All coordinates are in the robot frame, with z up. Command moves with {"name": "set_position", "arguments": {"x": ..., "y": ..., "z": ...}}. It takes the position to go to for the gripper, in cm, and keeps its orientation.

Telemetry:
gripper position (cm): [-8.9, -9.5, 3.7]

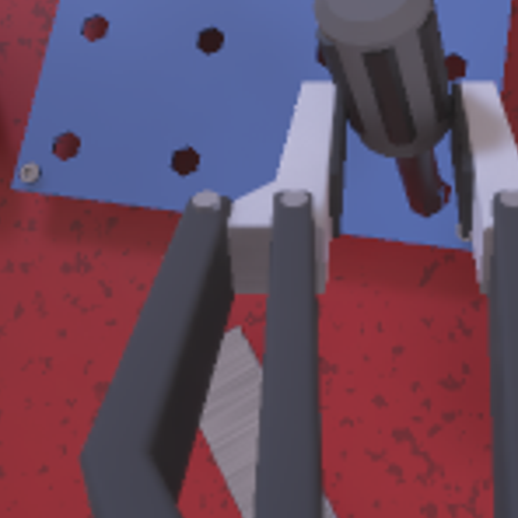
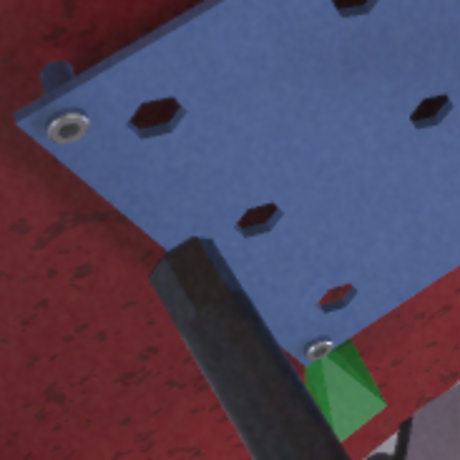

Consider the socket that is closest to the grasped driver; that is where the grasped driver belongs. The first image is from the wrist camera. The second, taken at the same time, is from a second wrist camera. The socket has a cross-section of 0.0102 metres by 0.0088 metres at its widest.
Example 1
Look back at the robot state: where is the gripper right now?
[-8.9, -9.5, 3.7]
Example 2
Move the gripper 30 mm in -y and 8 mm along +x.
{"name": "set_position", "arguments": {"x": -8.1, "y": -12.5, "z": 3.7}}
